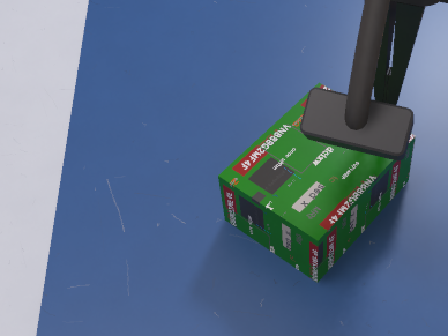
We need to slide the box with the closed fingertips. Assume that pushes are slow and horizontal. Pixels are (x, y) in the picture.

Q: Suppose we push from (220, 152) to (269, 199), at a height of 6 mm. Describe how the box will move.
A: It slides, and turns counterclockwise by about 20° (seen from above).
